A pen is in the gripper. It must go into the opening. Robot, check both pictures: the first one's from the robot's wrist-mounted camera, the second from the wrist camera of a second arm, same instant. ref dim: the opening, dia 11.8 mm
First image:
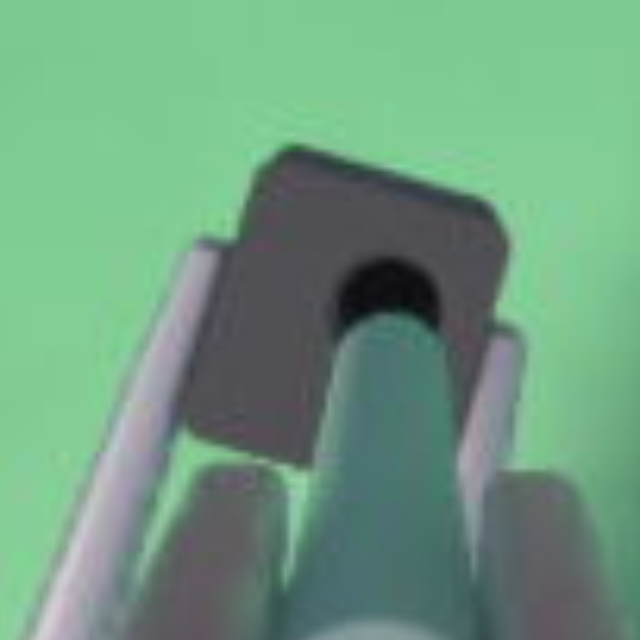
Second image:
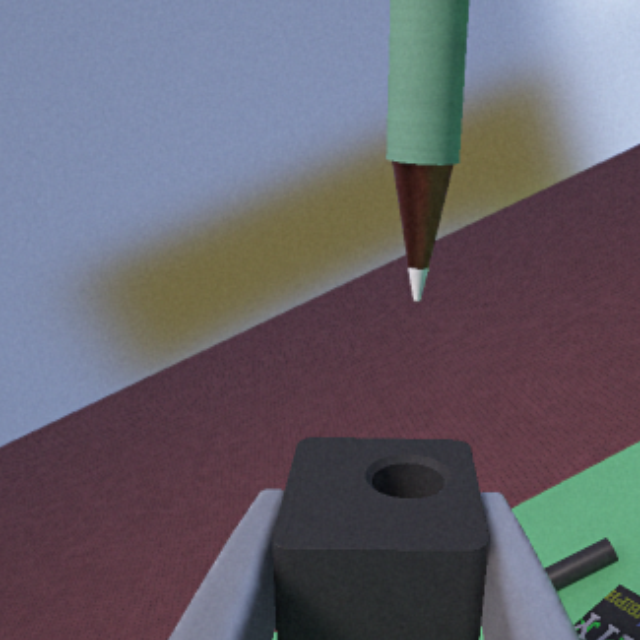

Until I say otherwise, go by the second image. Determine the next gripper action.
It's lined up and straight, so push it straight in.
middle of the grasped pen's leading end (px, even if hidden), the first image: (392, 340)
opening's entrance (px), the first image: (390, 311)
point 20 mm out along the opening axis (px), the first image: (389, 333)
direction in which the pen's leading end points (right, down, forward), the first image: [-0.08, 0.00, 1.00]
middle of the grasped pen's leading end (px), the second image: (417, 299)
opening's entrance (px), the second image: (408, 475)
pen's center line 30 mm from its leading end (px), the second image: (426, 79)
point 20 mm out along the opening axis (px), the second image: (413, 360)
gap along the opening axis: 29.3 mm
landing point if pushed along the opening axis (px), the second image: (409, 473)
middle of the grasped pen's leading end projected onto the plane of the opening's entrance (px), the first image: (393, 306)
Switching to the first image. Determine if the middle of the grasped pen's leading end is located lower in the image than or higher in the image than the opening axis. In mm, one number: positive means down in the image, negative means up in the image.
-0.5
